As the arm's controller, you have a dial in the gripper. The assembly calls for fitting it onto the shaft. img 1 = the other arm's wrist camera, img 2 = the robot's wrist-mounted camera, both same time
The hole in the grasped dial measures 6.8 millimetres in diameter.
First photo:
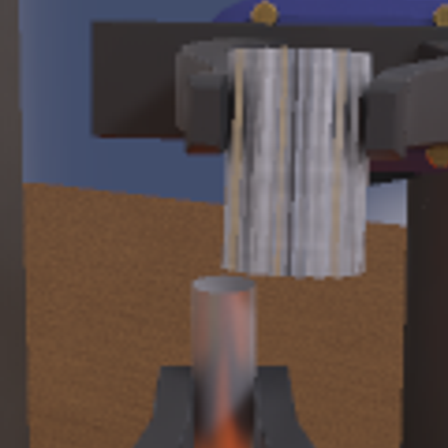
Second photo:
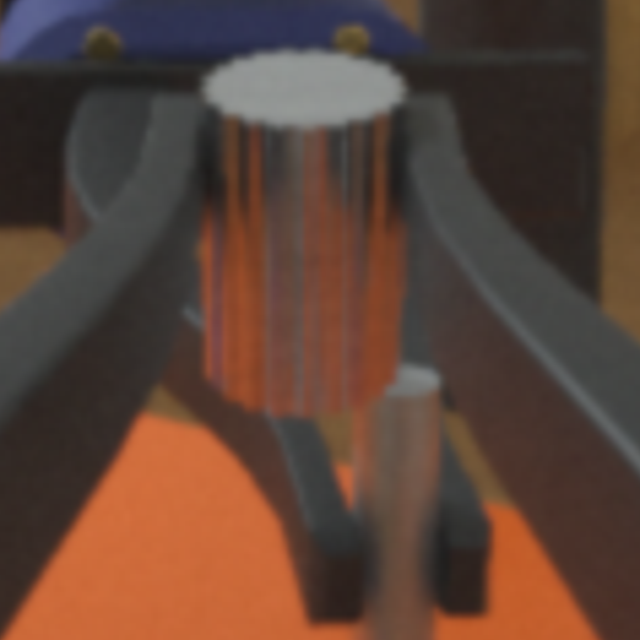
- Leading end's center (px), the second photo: (303, 365)
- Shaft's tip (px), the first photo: (223, 284)
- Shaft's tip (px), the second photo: (396, 380)
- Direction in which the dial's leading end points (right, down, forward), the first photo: [-0.03, 1.00, 0.08]
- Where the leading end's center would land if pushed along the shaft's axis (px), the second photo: (303, 384)
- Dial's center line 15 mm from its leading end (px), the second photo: (303, 177)
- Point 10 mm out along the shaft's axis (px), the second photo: (398, 248)
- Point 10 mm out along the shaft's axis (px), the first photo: (223, 188)
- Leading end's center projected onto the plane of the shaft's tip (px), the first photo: (292, 284)
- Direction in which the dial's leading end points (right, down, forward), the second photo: [0.00, 0.96, 0.28]
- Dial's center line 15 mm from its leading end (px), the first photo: (297, 122)
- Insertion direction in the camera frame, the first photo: [0.00, 0.96, 0.27]
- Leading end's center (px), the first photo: (292, 270)
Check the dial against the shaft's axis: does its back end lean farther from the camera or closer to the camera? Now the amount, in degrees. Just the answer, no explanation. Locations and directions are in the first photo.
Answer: 10.7° farther
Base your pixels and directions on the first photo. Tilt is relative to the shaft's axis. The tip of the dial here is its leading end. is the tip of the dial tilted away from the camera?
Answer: no
